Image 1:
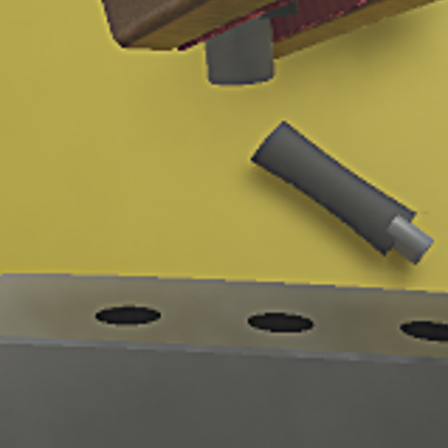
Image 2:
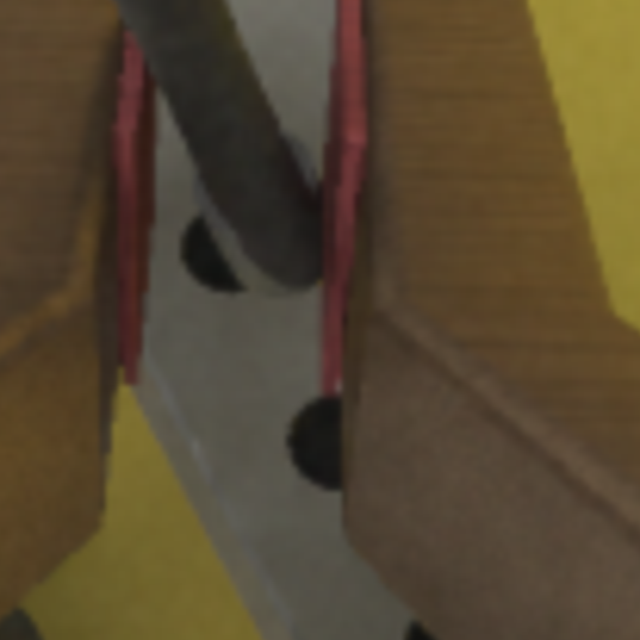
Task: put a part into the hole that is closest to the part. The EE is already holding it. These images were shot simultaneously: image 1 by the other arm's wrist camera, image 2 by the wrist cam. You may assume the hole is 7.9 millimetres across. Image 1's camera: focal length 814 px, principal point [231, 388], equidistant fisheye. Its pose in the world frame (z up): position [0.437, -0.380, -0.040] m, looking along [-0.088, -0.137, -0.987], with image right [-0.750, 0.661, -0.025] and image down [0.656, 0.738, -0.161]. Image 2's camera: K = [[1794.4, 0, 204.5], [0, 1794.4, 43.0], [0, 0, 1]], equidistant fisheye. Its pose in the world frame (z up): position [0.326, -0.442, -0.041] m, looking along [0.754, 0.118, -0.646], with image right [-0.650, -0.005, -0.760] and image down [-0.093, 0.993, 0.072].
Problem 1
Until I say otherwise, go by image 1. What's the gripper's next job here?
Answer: Tilt the part's tail end 6° right and 12° to the far side, pivoting on its tip. Shift the part 5.6 mm right and 3.1 mm to the far side. Then push it straight in.
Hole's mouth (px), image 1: [280, 322]
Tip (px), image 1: [241, 79]
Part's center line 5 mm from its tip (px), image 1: [237, 34]
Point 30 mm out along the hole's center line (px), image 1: [293, 69]
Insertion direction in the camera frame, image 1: [-0.03, 0.93, 0.37]
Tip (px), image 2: [284, 247]
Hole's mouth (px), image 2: [339, 441]
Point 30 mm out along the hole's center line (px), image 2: [374, 289]
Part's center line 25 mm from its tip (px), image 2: [193, 50]
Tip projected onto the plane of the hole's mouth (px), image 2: [268, 399]
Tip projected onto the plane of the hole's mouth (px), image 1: [232, 328]

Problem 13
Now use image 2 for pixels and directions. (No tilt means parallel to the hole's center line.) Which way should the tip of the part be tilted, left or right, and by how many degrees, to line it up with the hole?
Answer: Left, 13 degrees

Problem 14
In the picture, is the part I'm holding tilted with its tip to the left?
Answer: No
